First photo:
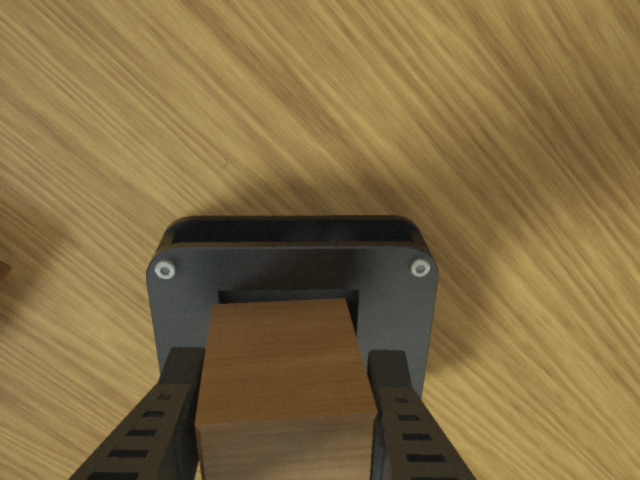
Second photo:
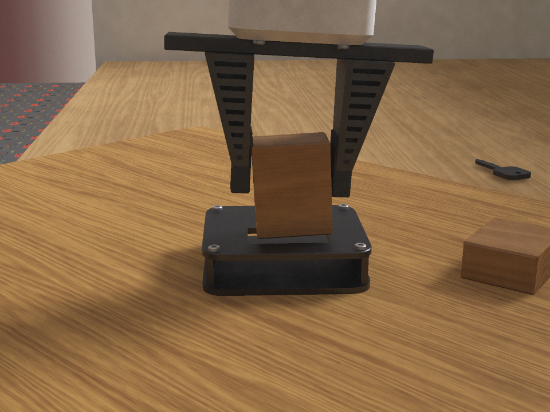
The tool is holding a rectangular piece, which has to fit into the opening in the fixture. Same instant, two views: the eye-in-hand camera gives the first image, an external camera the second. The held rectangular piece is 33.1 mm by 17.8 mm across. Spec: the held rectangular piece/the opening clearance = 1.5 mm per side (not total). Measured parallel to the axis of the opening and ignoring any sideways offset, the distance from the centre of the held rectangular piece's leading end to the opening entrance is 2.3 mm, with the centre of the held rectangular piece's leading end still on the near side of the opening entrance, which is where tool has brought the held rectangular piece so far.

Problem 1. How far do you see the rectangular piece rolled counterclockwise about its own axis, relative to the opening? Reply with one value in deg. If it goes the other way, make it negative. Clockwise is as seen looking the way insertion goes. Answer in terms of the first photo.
0
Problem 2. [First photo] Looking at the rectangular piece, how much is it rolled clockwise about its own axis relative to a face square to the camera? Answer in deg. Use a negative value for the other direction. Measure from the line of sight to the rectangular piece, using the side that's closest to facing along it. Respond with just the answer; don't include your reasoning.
2
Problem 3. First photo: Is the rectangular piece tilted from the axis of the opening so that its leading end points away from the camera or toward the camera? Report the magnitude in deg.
2 degrees away
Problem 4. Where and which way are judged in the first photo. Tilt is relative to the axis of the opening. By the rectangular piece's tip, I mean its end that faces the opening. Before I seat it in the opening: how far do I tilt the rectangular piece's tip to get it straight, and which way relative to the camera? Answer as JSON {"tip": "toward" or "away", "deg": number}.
{"tip": "toward", "deg": 2}
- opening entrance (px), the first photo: [289, 323]
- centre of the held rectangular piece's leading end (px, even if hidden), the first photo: [279, 329]
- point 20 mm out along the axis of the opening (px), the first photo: [289, 375]
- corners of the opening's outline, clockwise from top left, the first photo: [217, 290], [359, 289], [355, 354], [222, 356]
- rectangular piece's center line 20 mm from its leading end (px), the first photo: [283, 379]
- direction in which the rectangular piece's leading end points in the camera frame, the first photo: [-0.10, -0.42, 0.90]
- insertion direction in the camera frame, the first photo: [-0.04, -0.45, 0.89]
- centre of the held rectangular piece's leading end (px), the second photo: [293, 230]
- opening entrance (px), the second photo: [288, 235]
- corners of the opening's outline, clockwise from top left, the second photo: [247, 227], [325, 227], [330, 242], [248, 243]
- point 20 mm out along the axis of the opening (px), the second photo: [288, 192]
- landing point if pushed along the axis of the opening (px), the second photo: [293, 235]
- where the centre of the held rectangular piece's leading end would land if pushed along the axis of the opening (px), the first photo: [280, 323]
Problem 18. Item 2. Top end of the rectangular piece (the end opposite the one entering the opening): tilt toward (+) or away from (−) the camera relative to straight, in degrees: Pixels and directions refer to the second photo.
2°
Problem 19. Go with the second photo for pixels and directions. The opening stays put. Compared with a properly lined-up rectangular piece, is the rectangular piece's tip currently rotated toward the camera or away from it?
The tip is rotated 2° away from the camera.
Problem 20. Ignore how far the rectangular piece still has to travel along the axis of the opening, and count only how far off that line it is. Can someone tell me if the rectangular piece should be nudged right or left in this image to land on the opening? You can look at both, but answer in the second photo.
It should be nudged left.
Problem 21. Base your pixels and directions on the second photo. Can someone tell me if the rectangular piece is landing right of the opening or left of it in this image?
It's landing right of it.
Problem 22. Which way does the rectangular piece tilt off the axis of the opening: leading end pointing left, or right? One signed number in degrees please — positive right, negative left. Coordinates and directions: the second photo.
3
